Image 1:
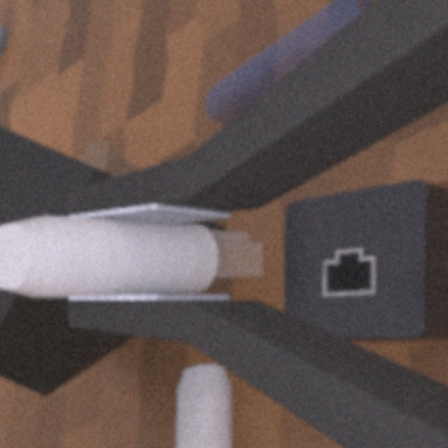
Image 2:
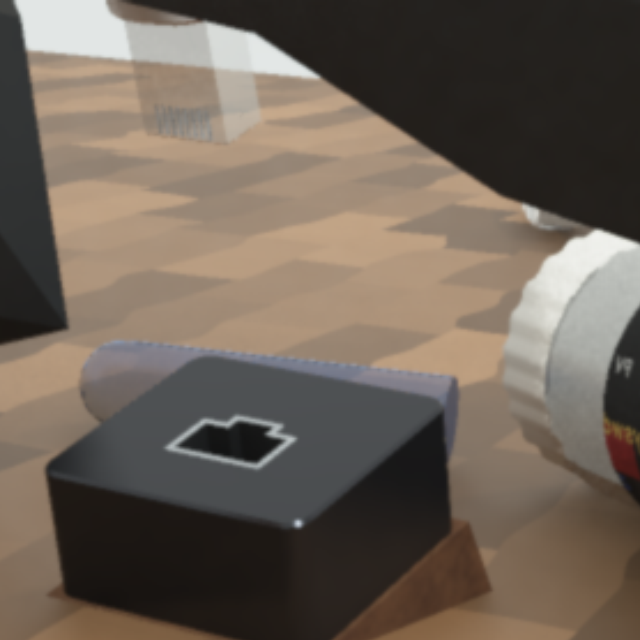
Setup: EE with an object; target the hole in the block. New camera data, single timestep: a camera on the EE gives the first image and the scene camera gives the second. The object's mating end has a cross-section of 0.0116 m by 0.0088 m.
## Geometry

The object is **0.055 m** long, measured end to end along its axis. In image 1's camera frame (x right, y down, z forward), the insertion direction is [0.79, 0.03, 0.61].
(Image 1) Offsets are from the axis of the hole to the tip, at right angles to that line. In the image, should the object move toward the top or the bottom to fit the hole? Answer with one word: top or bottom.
bottom
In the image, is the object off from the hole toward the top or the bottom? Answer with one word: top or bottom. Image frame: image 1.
top
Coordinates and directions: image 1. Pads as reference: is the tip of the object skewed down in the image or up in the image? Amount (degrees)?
1 deg up
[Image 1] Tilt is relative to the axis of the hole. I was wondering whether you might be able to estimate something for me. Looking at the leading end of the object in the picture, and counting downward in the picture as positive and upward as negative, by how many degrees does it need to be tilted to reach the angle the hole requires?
+4°
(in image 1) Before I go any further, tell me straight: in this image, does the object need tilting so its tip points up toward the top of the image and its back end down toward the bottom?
No
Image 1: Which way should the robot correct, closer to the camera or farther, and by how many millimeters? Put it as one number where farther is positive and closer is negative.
+1 mm
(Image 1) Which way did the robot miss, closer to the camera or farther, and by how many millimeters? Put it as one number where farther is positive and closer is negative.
-1 mm
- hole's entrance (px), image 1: (348, 276)
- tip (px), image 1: (240, 260)
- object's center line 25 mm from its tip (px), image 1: (148, 258)
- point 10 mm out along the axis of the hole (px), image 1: (323, 273)
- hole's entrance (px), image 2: (230, 443)
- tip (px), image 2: (203, 128)
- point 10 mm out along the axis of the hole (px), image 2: (222, 368)
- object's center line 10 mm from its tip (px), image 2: (188, 45)
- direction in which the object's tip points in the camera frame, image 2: [0.15, 0.84, 0.52]
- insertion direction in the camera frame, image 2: [0.09, 0.87, 0.48]
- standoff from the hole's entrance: 40 mm
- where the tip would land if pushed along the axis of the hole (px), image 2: (240, 443)
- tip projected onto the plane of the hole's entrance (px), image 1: (352, 274)
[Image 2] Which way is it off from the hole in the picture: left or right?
Right
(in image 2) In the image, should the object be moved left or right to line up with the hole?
Left
